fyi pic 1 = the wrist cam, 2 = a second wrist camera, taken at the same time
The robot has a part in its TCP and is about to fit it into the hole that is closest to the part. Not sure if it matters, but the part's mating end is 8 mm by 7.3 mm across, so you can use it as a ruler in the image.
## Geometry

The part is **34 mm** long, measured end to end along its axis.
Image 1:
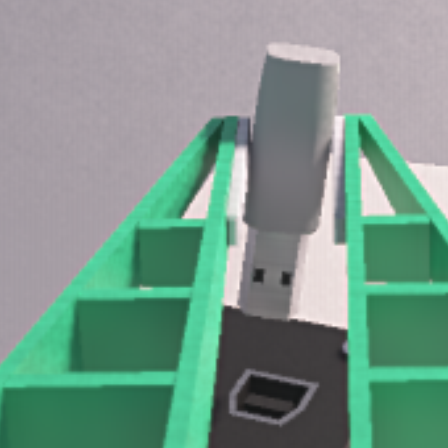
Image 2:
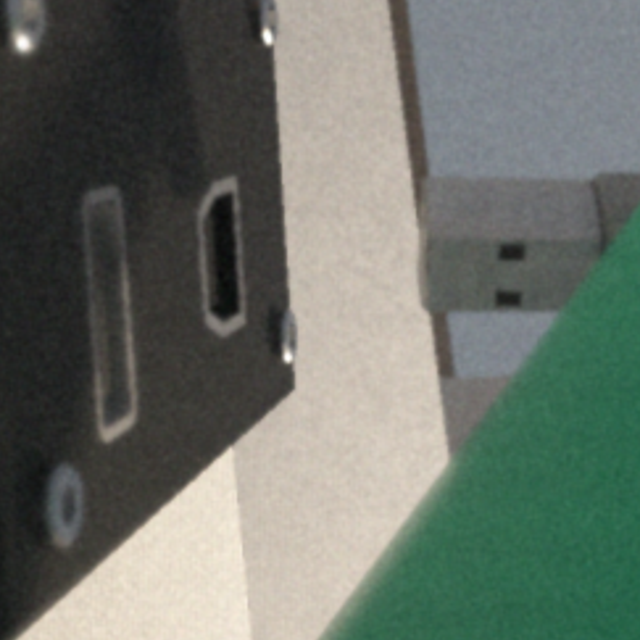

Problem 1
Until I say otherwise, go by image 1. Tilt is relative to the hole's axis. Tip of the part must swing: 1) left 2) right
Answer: 2
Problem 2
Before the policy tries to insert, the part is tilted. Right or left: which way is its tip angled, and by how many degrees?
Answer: Left, 9 degrees
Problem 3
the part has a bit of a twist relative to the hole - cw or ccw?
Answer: ccw
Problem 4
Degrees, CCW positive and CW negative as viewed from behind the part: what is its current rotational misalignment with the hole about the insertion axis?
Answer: 20°
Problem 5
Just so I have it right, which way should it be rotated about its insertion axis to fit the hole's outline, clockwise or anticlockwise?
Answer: Clockwise
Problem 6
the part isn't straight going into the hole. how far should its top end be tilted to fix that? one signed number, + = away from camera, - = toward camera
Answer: -10°
